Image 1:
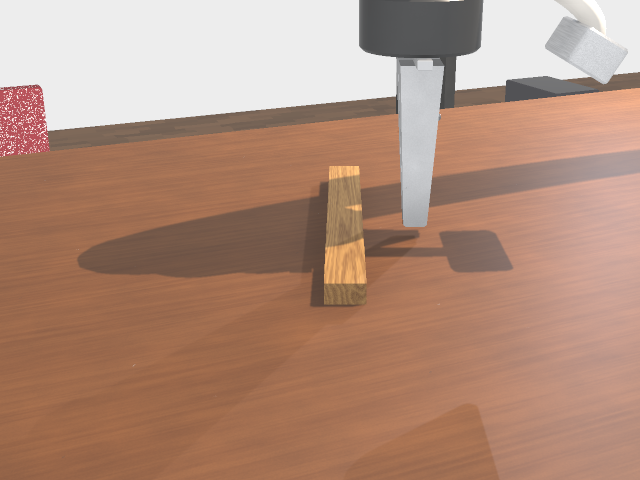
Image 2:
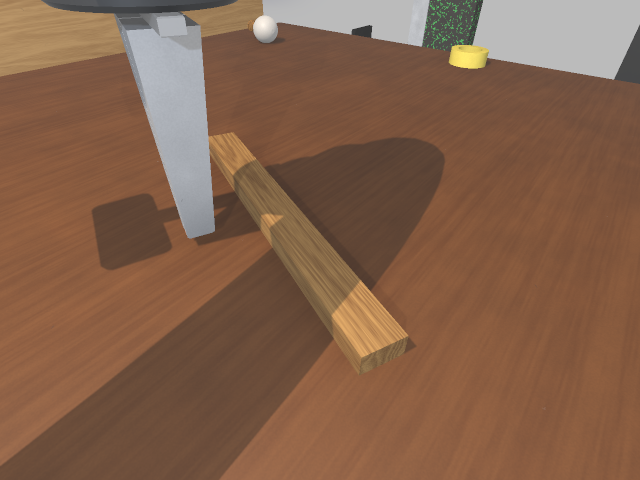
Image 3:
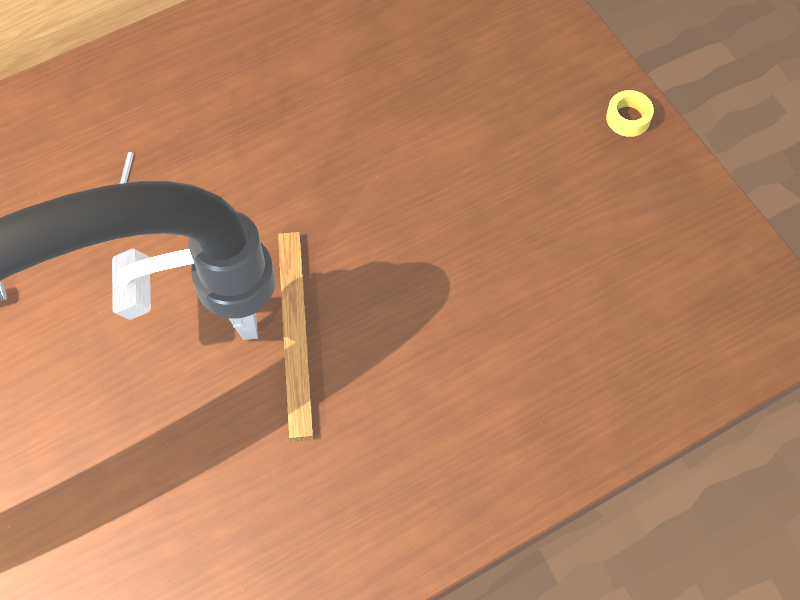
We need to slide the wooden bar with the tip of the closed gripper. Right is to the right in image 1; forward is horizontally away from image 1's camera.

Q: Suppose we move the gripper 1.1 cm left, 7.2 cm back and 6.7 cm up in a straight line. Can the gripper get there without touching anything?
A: Yes.
